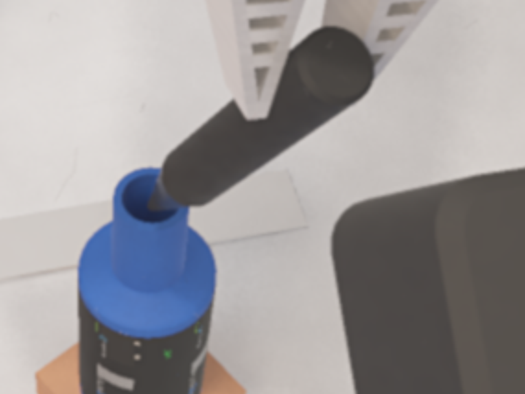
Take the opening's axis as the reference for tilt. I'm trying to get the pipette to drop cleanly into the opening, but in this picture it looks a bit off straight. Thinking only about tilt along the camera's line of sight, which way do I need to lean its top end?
Away from the camera

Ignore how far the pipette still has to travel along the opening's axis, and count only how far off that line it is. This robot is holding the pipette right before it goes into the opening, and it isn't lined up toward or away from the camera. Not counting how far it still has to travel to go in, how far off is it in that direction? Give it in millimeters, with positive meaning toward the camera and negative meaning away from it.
+2.4 mm

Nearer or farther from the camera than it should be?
nearer

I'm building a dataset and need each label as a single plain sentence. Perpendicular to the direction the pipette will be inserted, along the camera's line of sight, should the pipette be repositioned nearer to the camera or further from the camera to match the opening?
It should be repositioned further from the camera.

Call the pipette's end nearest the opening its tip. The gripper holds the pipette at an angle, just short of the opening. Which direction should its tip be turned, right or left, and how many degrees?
Right, 17 degrees
